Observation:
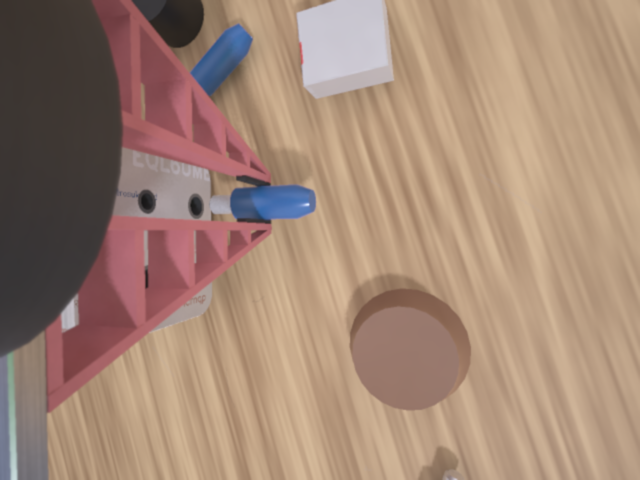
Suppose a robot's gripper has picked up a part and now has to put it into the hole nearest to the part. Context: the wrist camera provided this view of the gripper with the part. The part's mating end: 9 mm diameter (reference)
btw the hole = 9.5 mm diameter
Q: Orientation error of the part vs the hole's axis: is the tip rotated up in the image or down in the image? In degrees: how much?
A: 0°

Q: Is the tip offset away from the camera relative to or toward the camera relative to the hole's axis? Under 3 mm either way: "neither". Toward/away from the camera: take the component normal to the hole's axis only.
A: neither

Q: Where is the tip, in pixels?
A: [213, 204]

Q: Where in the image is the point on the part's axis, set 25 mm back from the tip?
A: [259, 203]

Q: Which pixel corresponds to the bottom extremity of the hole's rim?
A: [196, 215]

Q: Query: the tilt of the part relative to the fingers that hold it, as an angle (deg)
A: 86

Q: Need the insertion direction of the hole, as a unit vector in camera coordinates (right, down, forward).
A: [-0.94, 0.00, 0.34]

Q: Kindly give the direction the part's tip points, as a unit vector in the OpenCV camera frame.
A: [-0.94, 0.00, 0.34]

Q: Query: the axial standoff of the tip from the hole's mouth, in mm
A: 9.3

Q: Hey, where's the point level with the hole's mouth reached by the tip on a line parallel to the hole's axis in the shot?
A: [196, 205]

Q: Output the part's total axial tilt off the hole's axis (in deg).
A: 0
